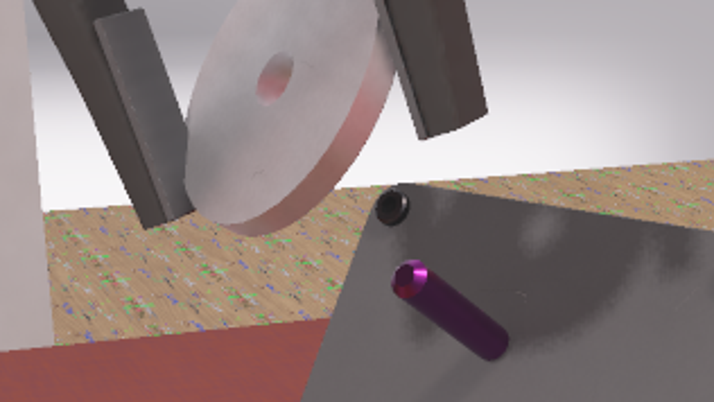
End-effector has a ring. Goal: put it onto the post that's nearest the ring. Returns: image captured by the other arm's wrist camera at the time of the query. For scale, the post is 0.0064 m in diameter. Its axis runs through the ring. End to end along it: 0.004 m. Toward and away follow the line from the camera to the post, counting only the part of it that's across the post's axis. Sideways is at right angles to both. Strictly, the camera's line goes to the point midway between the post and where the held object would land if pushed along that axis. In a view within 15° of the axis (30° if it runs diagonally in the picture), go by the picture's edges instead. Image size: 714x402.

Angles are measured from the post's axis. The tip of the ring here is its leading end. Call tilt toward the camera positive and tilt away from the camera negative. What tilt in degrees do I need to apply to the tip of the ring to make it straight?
-15°
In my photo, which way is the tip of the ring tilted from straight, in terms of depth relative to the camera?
Toward the camera
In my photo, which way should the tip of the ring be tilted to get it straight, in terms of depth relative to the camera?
Away from the camera
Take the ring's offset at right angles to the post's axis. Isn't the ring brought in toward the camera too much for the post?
Yes
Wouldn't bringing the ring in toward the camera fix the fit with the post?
No
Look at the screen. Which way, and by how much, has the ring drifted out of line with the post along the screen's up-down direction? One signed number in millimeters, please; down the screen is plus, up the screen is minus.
-10.4 mm
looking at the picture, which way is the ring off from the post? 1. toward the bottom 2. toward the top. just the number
2
